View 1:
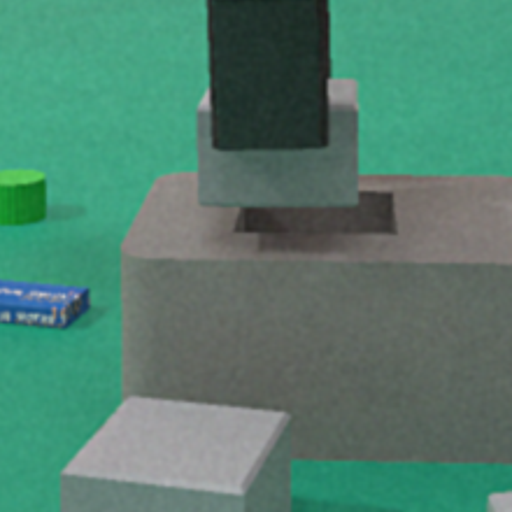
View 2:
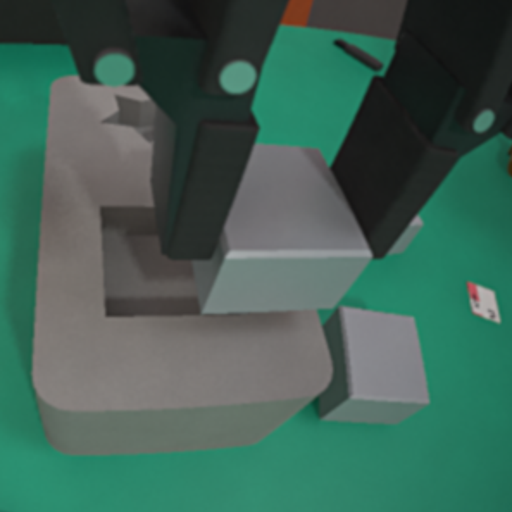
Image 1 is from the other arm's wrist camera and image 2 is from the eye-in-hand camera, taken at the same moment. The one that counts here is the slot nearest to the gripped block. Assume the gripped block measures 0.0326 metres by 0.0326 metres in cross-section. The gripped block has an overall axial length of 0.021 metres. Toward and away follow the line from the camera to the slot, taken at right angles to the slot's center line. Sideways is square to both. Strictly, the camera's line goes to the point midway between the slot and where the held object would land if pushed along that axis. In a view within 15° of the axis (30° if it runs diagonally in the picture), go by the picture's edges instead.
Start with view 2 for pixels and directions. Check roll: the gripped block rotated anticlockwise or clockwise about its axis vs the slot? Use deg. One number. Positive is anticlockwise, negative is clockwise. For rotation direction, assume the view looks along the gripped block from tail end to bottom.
0
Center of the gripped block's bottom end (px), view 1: (281, 188)
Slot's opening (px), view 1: (317, 210)
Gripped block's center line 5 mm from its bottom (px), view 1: (281, 165)
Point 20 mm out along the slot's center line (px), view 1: (317, 124)
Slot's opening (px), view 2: (171, 256)
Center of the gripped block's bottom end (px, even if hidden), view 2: (253, 254)
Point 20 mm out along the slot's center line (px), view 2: (185, 201)
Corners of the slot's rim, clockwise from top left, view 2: (99, 206), (221, 207), (250, 313), (105, 317)
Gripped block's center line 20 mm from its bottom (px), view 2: (280, 195)
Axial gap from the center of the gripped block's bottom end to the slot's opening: 10.0 mm
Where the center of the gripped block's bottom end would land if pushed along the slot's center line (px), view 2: (242, 278)
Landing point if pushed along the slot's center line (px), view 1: (281, 233)
